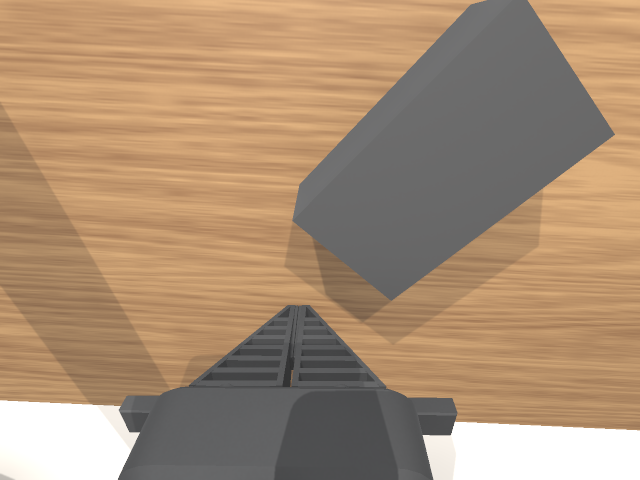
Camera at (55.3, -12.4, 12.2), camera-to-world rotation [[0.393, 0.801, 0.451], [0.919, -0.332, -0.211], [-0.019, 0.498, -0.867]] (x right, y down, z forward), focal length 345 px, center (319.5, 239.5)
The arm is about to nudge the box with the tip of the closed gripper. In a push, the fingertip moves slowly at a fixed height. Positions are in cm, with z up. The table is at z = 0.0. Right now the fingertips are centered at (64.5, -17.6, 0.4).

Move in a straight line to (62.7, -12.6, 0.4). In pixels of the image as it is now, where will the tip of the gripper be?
(394, 243)

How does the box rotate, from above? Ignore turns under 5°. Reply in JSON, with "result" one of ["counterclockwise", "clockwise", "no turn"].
{"result": "counterclockwise"}
